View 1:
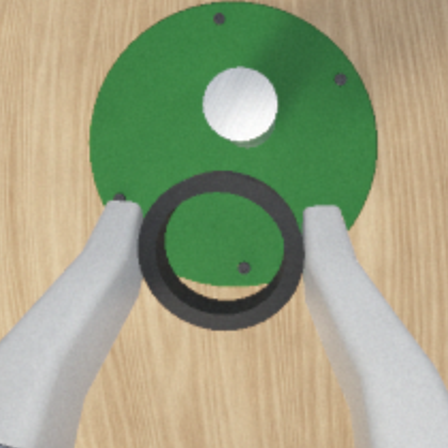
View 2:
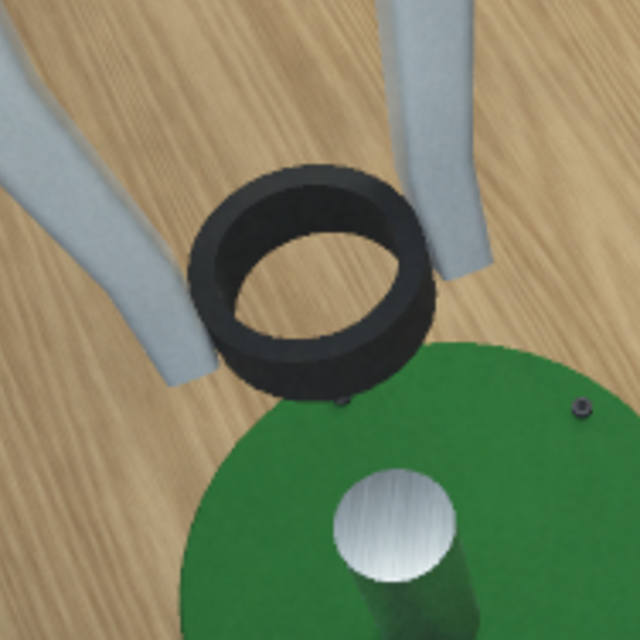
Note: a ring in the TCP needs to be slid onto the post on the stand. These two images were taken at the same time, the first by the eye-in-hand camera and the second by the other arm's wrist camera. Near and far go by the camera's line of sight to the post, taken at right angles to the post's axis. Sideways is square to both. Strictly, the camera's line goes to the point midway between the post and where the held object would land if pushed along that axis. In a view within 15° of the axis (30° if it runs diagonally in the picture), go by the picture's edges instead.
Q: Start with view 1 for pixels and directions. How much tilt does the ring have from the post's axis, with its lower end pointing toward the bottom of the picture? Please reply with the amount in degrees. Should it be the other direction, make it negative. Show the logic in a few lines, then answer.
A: Lower end at (223, 245)
10 mm back along its center line: (220, 254)
If it were straight, that would be at (219, 251)
The difference has a component of 2.8 px toward the bottom of the picture
At about 4.18 px/mm, that's 2.8 / 4.18 = 0.7 mm
Its rear end leans asin(0.7 / 10) = 4° that way, so its lower end points toward the top of the picture
Answer: -4

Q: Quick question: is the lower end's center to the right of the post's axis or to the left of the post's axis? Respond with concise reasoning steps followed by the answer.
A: Lower end at (223, 245), post at (239, 103)
Gap along the axis ≈ 9.4 mm
Pushed straight on, it lands at (227, 239)
Its miss has a component of 11.1 px left
Scale that way ≈ 3.73 px/mm
Offset = 11.1 / 3.73 = 3.0 mm
Answer: Left

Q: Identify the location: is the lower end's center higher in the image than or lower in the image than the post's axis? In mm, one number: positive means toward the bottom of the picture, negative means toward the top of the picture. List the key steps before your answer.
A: Lower end at (223, 245), post at (239, 103)
Gap along the axis ≈ 9.4 mm
Pushed straight on, it lands at (227, 239)
Its miss has a component of 137.4 px toward the bottom of the picture
Scale that way ≈ 3.68 px/mm
Offset = 137.4 / 3.68 = 37.3 mm
Answer: 37.3

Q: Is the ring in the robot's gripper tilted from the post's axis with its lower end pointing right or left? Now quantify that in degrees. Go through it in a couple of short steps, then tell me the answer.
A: Lower end at (223, 245)
10 mm back along its center line: (220, 254)
If it were straight, that would be at (219, 251)
The difference has a component of 0.3 px right
At about 4.39 px/mm, that's 0.3 / 4.39 = 0.1 mm
Its rear end leans asin(0.1 / 10) = 1° that way, so its lower end points left
Answer: Left, 1°
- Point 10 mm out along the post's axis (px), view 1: (237, 98)
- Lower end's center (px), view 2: (323, 305)
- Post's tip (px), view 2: (394, 524)
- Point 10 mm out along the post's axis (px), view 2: (384, 498)
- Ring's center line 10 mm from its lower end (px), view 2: (308, 265)
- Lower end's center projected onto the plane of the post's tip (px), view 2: (334, 336)
